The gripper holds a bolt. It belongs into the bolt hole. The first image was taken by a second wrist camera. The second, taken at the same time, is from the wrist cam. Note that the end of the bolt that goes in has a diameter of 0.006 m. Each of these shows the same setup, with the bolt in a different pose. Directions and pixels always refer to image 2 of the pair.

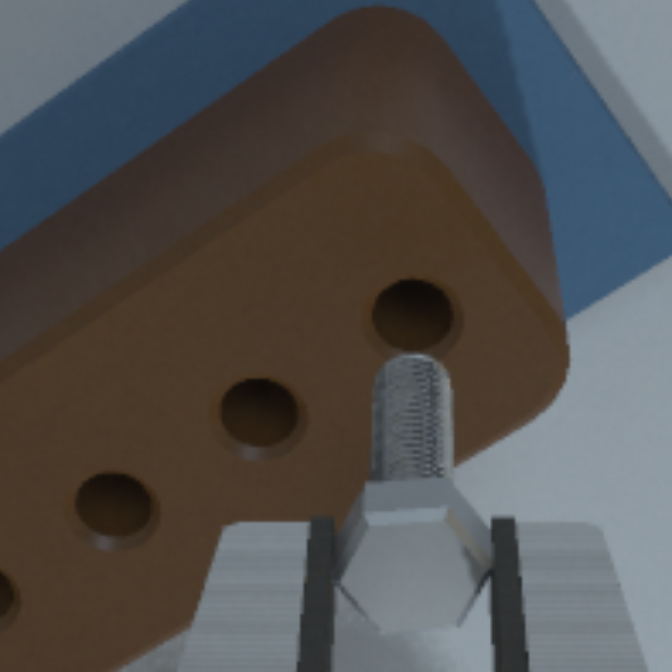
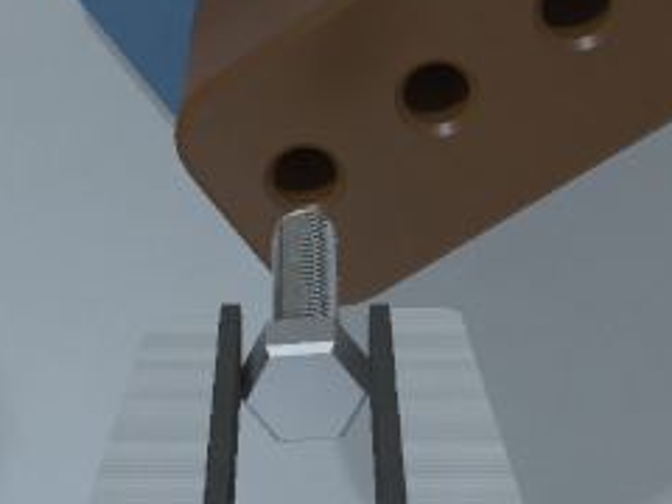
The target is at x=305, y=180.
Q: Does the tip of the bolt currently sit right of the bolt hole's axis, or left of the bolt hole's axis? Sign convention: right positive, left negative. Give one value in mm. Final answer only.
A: 0.0
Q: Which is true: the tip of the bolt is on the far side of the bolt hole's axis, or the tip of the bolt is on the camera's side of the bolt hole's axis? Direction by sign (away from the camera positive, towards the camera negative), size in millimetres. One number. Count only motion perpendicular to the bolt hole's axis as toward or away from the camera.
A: 0.0
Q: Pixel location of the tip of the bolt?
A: x=305, y=236
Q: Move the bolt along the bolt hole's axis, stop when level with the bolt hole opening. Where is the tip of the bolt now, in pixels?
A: x=305, y=180
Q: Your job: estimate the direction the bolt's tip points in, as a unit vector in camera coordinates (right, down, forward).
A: [0.00, -0.49, 0.87]

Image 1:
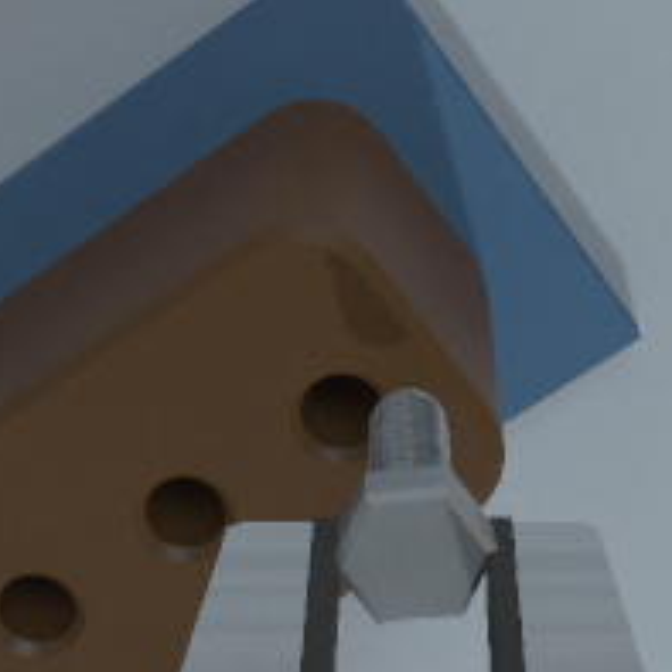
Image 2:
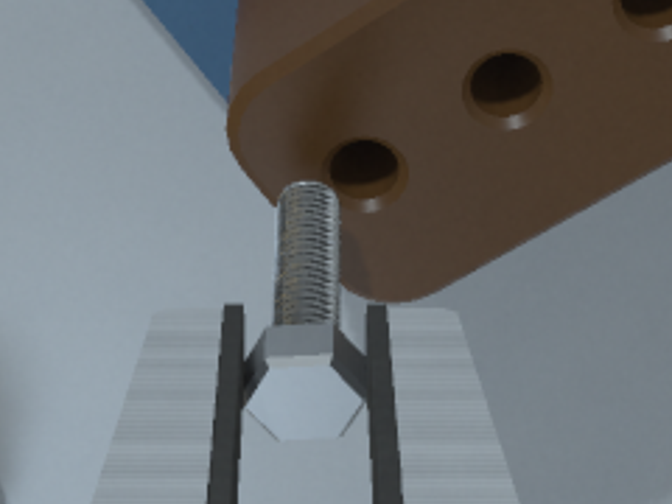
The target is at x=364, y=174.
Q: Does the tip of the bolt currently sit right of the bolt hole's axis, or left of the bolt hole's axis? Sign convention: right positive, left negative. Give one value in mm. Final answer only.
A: -5.3
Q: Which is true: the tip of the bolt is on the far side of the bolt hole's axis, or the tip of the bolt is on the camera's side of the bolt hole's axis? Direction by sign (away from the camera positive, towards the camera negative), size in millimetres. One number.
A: 0.9
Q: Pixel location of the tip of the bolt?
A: x=308, y=204
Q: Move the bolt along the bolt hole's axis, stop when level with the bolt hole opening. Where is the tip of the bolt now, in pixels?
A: x=308, y=184
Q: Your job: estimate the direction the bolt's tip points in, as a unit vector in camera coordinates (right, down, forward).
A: [0.02, -0.63, 0.78]

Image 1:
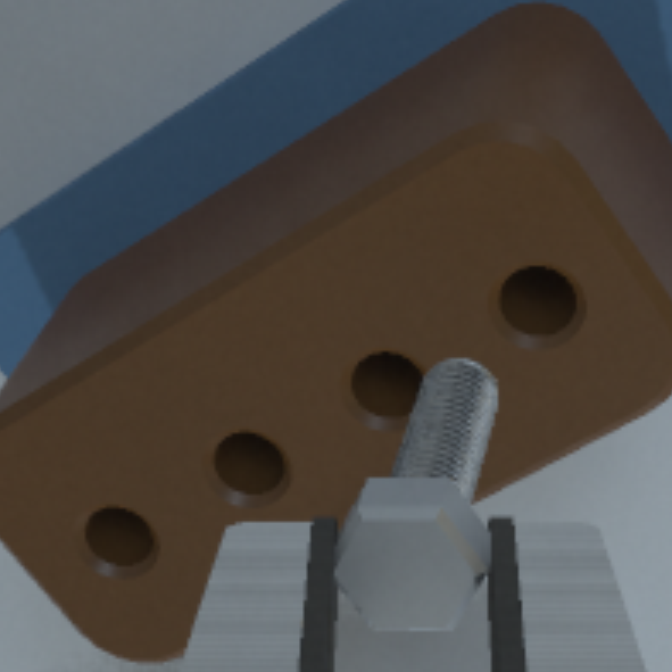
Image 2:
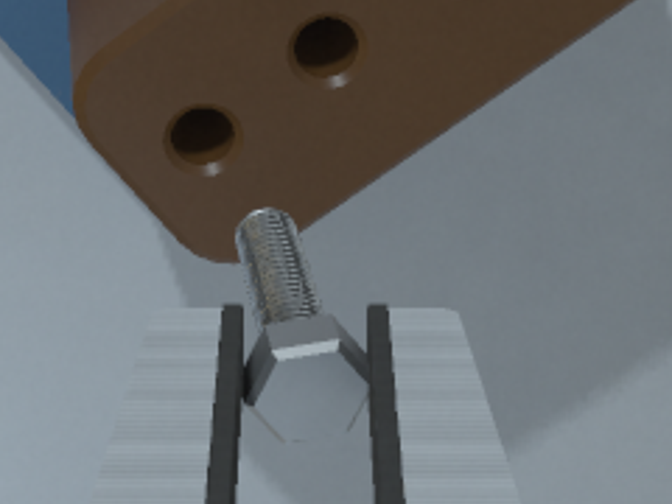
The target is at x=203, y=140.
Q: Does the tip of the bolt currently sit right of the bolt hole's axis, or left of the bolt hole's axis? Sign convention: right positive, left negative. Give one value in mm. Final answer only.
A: 3.9
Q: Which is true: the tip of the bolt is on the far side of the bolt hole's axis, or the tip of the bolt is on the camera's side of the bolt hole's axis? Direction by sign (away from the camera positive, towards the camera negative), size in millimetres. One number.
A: 2.0
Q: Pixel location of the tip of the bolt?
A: x=266, y=234
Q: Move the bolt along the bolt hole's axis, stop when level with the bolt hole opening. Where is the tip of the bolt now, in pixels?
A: x=244, y=148
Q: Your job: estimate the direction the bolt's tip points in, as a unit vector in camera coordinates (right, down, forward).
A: [-0.16, -0.50, 0.85]

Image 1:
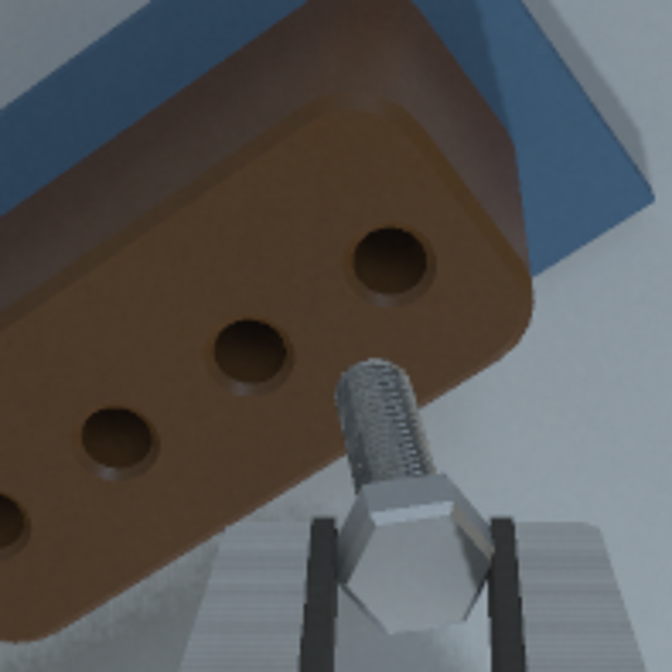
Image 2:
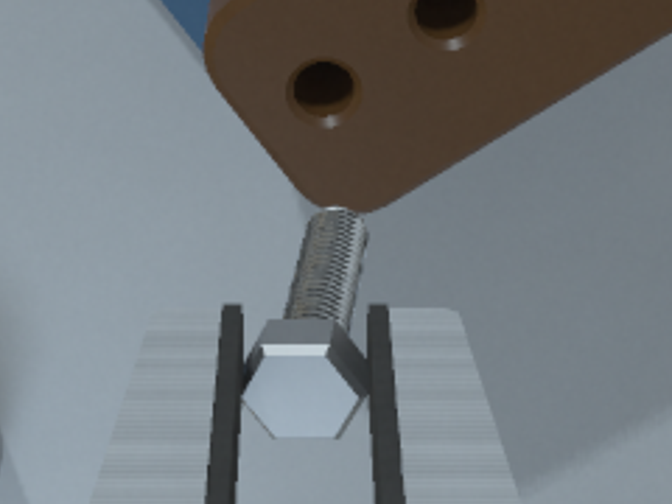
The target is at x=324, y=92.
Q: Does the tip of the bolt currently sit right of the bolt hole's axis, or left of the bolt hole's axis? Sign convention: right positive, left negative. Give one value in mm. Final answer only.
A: 0.9
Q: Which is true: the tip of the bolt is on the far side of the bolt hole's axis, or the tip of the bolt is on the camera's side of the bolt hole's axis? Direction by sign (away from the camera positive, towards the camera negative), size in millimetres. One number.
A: 1.9
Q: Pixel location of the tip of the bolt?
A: x=337, y=232
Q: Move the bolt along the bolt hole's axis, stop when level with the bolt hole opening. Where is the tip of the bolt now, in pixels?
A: x=332, y=108
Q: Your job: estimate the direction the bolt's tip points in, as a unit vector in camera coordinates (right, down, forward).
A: [0.13, -0.51, 0.85]

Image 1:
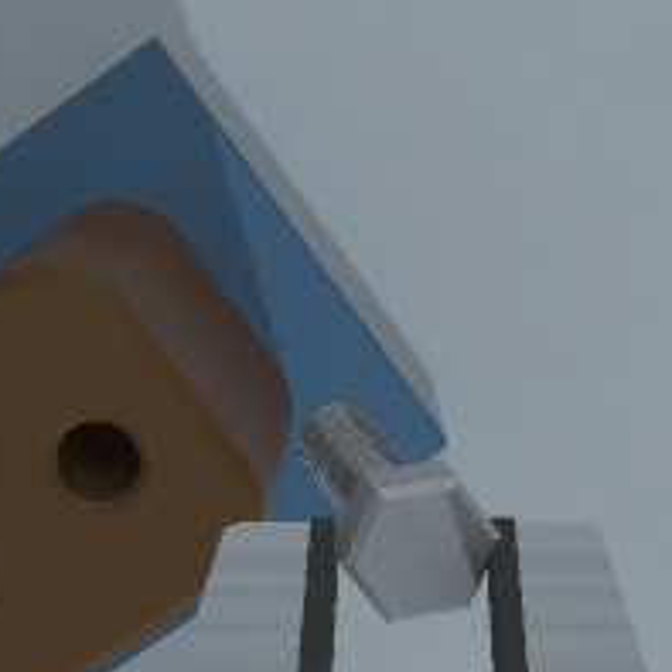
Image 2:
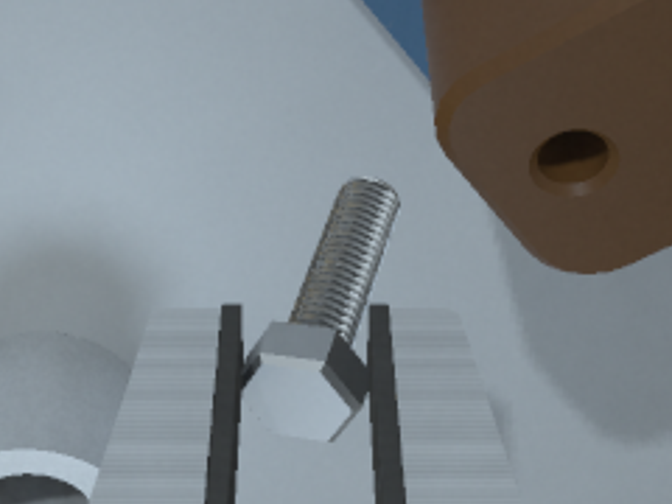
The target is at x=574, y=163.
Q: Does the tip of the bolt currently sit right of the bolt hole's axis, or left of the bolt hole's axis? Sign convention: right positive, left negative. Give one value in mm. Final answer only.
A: -18.9
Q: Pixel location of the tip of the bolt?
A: x=369, y=199
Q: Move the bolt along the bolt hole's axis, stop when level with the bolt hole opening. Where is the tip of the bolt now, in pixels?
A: x=368, y=185
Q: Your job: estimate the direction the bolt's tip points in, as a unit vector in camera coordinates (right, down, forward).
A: [0.26, -0.65, 0.72]
